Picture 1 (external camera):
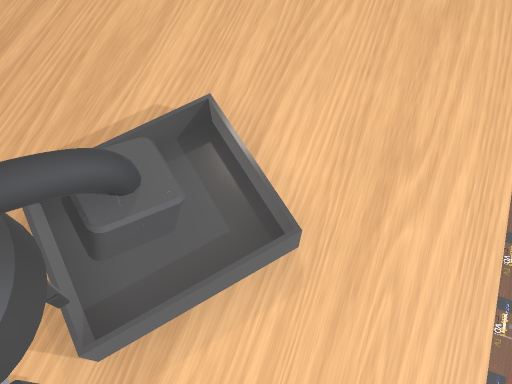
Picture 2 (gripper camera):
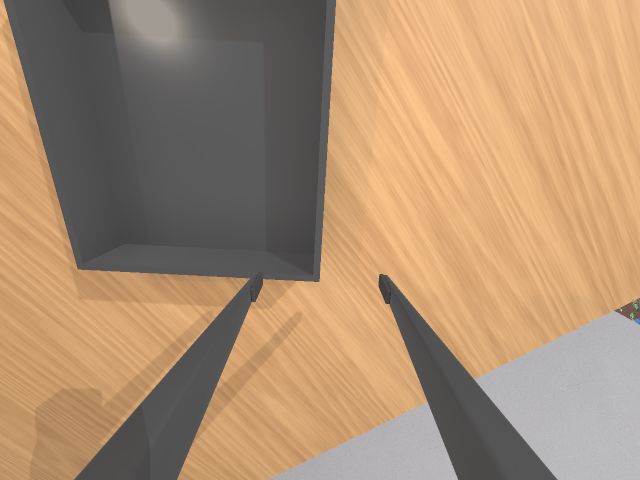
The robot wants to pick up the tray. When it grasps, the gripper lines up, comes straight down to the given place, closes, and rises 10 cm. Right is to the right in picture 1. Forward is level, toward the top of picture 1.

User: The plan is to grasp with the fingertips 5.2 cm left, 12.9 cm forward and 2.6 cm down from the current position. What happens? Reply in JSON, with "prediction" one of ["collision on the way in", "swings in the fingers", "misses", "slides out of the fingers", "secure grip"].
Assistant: {"prediction": "secure grip"}
